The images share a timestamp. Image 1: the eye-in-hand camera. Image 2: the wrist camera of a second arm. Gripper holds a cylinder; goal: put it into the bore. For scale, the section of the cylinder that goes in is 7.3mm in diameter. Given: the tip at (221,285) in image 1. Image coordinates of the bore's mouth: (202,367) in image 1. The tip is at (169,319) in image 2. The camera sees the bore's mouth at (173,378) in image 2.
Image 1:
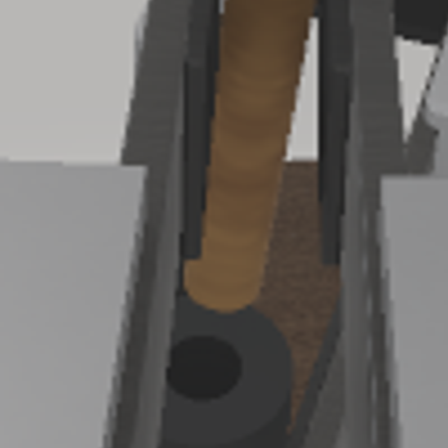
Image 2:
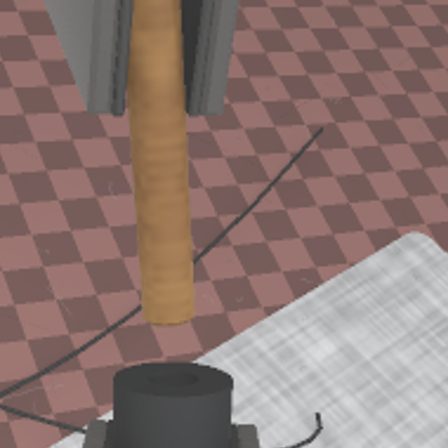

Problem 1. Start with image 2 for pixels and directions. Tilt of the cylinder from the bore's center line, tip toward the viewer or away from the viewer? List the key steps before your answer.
If it were straight, the cylinder would be seen about 76° from end-on
It's seen about 72° from end-on
Its tail end leans 76 - 72 = 4° toward the viewer, so its tip points away from the viewer
Final answer: Away
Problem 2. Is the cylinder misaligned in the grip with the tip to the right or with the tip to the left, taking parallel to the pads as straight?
Right
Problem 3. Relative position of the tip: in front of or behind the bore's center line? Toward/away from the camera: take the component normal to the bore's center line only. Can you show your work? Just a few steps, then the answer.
Image 2: tip at (169,319), bore at (173,378)
Image 1: tip at (221,285), bore at (202,367)
Let g be the gap along the axis, d the offset away from image 2's camera, and s the offset to the right in image 2
s ≈ -0.8 mm
In image 2 it looks 8.1 mm out along the axis: 0.96 g + 0.29 d = 8.1
In image 1 it looks 7.5 mm out along the axis: 0.57 g - 0.78 d + 0.25 s = 7.5
Solving: g = 9.4 mm, d = -3.0 mm
Final answer: In front
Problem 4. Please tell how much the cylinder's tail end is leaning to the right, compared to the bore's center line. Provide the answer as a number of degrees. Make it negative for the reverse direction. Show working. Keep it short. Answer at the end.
Tip at (169,319)
30 mm back along its center line: (155,90)
If it were straight, that would be at (174,88)
The difference has a component of 18.7 px to the left
At about 7.9 px/mm, that's 18.7 / 7.9 = 2.4 mm
Its tail end leans asin(2.4 / 30) = 5° that way, so its tip points to the right
Final answer: -5
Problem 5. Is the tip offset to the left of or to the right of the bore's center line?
Left
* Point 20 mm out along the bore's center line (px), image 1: (204,235)
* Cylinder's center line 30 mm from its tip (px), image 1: (261,50)
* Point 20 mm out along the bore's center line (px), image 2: (177,238)
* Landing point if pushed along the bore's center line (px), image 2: (167,384)
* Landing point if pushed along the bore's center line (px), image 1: (220,344)
